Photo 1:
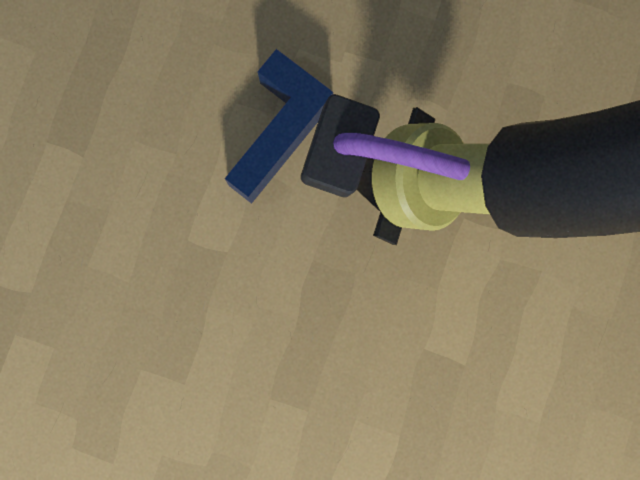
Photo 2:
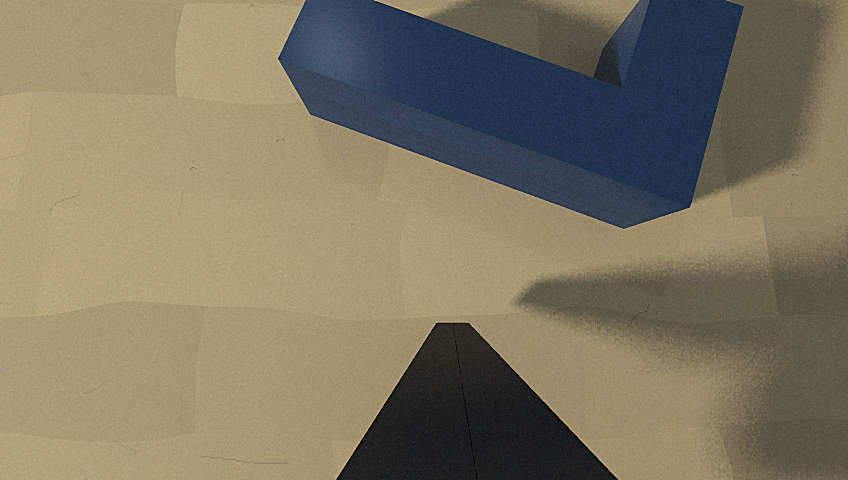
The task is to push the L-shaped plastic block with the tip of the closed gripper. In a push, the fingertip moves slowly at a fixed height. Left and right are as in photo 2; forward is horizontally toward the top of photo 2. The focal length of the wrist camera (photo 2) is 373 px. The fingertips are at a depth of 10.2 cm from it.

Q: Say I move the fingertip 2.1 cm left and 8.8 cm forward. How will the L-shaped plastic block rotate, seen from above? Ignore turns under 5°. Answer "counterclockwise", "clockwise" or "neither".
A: clockwise
